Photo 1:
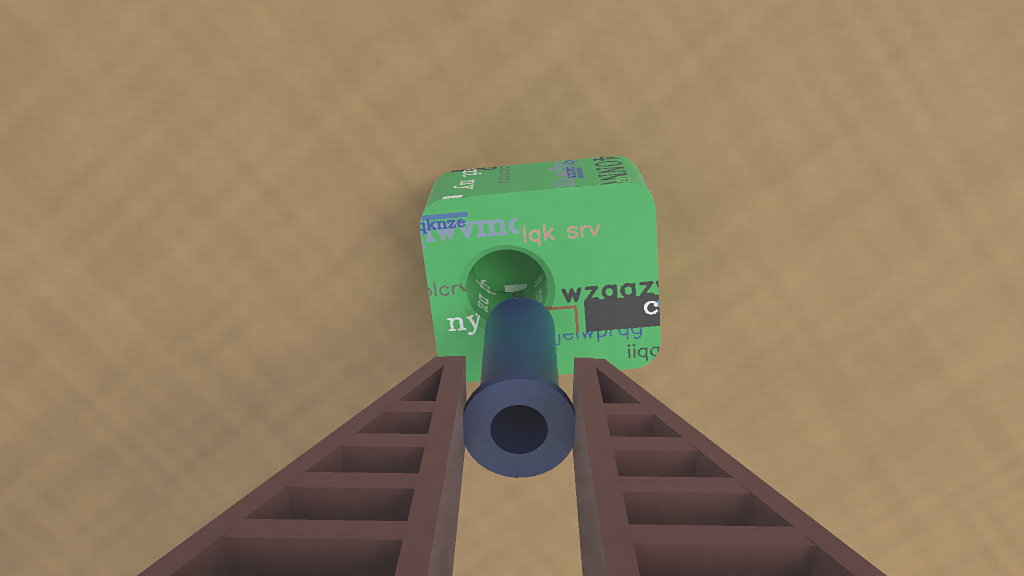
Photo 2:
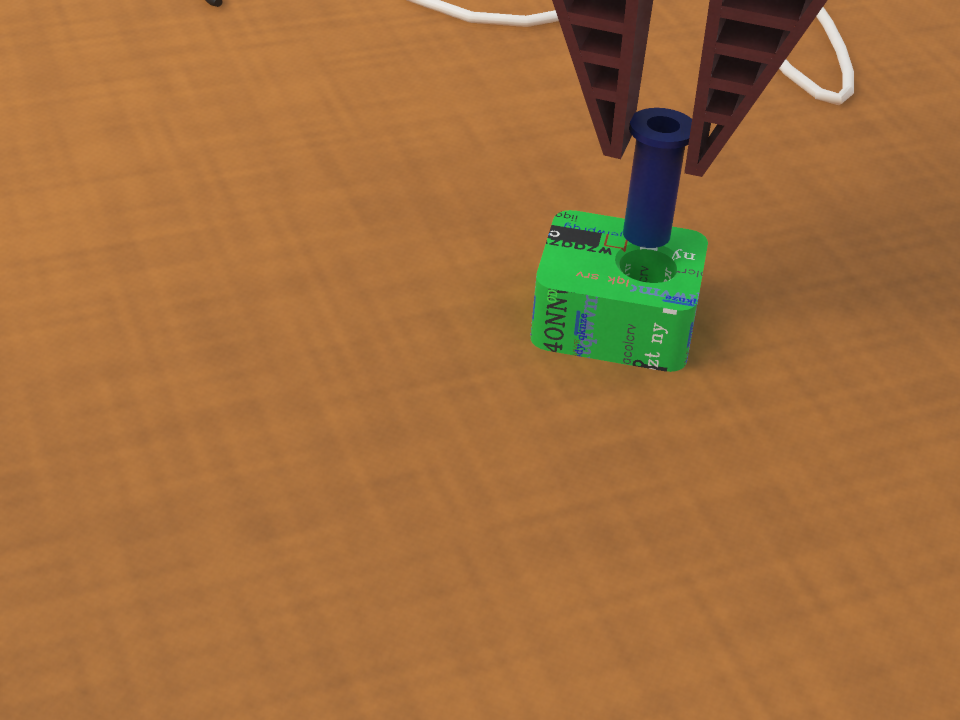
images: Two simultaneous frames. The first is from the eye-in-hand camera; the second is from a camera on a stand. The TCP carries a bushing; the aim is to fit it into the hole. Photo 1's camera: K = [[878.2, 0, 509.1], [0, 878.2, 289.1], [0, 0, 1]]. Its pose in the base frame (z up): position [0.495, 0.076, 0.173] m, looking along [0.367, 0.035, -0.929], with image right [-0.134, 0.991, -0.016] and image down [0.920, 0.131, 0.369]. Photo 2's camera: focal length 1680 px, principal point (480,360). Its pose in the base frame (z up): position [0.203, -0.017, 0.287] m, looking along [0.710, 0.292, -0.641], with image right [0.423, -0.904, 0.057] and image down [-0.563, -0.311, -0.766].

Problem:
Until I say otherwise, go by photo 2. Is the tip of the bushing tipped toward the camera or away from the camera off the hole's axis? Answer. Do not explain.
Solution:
toward
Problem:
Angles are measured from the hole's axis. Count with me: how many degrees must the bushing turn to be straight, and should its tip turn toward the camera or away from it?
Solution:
2 degrees, away from the camera.
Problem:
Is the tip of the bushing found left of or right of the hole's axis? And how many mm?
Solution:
left, 1.7 mm
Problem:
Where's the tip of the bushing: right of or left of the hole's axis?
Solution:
left
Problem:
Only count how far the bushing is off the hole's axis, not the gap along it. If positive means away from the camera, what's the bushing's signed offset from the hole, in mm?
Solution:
+6.0 mm
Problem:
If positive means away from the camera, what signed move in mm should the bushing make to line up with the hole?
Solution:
-6.0 mm
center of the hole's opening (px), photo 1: (506,290)
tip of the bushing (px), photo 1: (520,328)
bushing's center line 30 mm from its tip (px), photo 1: (519,415)
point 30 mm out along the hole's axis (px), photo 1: (503,362)
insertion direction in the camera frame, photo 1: [0.02, -0.37, 0.93]
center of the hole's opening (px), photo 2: (648,262)
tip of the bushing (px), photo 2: (646,234)
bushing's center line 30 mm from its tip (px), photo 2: (661,137)
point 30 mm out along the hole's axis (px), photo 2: (663,168)
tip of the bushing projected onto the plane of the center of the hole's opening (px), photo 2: (644,248)
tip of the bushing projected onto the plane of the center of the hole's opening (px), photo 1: (520,318)
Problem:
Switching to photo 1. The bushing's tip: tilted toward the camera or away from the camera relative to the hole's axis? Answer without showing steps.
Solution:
toward
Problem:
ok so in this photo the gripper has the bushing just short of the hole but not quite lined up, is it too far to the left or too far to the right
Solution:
too far to the right
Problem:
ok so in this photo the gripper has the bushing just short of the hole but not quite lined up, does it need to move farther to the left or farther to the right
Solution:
farther to the left
